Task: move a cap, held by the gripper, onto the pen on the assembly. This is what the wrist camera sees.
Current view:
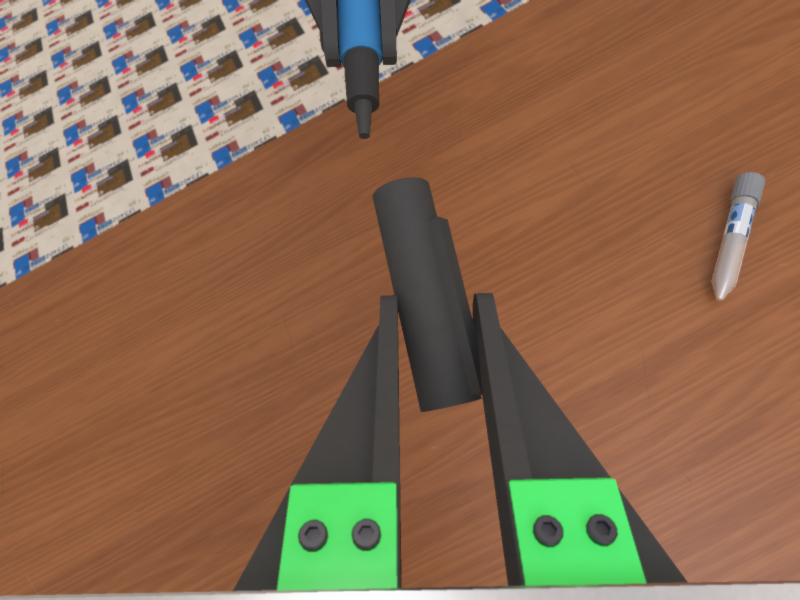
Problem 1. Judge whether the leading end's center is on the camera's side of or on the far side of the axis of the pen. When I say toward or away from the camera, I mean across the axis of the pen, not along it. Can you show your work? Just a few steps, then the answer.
Leading end at (400, 189), pen at (364, 136)
Gap along the axis ≈ 17.9 mm
Pushed straight on, it lands at (396, 123)
Its miss has a component of 11.4 px towards the camera
Scale that way ≈ 2.29 px/mm
Offset = 11.4 / 2.29 = 5.0 mm
So: Camera's side
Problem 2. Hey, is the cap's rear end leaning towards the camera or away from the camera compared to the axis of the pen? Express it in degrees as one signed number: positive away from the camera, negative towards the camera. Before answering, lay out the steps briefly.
If it were straight, the cap would be seen about 63° from end-on
It's seen about 69° from end-on
Its rear end leans 69 - 63 = 6° away from the camera, so its leading end points towards the camera
So: 6
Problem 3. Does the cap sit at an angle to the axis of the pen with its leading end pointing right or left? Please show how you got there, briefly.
Leading end at (400, 189)
50 mm back along its center line: (449, 400)
If it were straight, that would be at (413, 405)
The difference has a component of 37.9 px right
At about 4.63 px/mm, that's 37.9 / 4.63 = 8.2 mm
Its rear end leans asin(8.2 / 50) = 9° that way, so its leading end points left
So: Left
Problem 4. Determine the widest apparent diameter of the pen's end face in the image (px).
11 px
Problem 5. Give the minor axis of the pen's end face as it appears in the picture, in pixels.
6 px
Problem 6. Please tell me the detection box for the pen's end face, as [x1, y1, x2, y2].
[359, 132, 369, 139]
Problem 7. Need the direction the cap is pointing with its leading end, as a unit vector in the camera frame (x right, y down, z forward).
[-0.22, -0.96, 0.17]
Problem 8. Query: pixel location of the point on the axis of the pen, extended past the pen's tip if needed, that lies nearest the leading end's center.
(367, 200)
